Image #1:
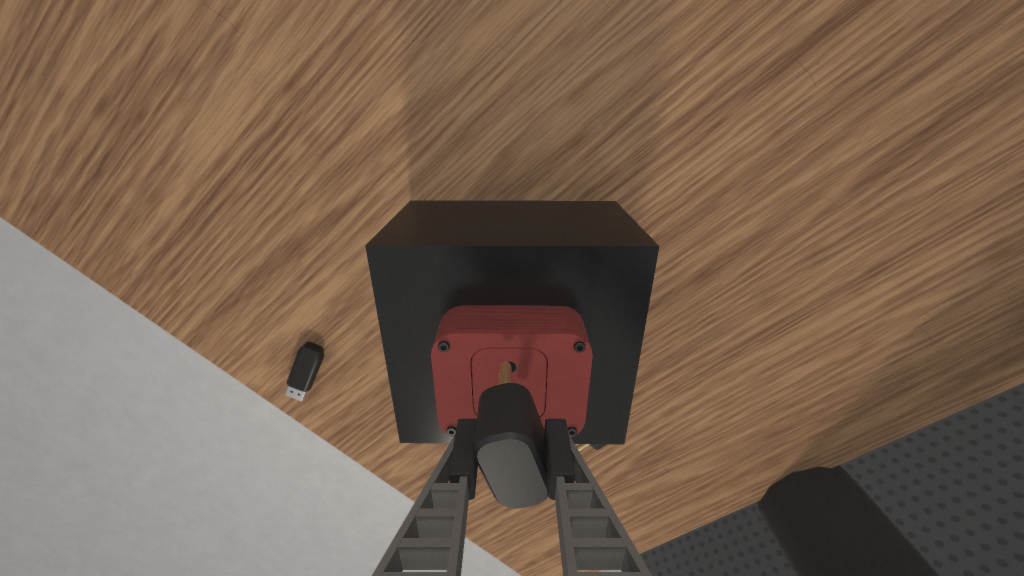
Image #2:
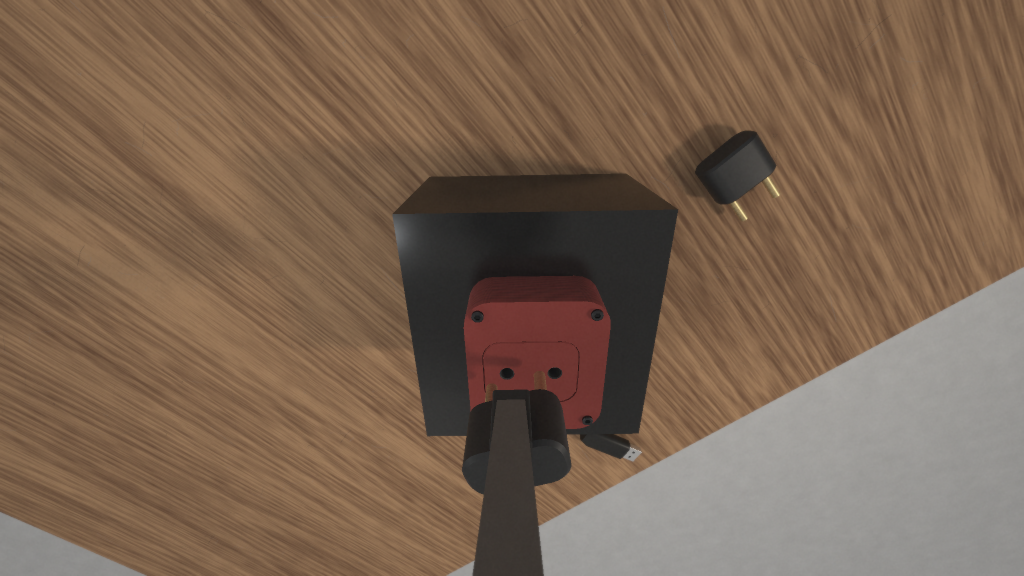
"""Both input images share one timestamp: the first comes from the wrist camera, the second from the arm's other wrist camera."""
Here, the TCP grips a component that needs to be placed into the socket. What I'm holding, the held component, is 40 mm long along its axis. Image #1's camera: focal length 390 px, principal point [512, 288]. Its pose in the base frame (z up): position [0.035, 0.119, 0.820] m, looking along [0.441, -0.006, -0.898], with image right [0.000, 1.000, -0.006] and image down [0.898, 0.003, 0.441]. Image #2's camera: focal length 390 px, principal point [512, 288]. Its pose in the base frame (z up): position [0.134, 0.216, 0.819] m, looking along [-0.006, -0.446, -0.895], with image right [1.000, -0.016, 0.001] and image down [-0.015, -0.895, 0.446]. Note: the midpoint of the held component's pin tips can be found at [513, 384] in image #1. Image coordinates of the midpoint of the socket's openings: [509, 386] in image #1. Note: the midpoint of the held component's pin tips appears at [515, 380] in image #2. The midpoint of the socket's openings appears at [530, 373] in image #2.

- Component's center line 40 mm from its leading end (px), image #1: [513, 475]
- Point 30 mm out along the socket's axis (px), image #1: [508, 446]
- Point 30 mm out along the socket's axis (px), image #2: [534, 432]
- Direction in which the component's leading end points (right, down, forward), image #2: [0.00, -0.44, 0.90]
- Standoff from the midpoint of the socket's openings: 6.2 mm
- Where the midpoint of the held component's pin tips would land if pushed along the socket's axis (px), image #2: [515, 370]
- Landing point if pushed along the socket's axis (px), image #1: [513, 374]
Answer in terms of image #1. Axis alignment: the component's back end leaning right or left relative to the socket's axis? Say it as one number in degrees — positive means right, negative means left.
0
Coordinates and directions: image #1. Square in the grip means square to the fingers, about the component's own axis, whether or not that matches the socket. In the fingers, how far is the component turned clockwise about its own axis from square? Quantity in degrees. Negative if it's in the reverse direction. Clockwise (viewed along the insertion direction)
-17
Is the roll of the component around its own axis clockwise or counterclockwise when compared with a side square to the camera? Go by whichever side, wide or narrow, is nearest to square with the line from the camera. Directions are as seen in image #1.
Counterclockwise
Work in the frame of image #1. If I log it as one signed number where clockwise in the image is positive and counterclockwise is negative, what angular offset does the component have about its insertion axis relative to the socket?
-17°
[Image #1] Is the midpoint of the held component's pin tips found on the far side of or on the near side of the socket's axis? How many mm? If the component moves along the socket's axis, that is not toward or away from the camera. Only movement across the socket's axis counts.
Near side, 6.2 mm
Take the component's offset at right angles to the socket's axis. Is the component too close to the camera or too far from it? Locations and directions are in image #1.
Too close
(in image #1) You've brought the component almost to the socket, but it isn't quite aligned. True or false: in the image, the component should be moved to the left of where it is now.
True
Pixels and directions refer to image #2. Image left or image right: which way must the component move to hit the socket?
Image right
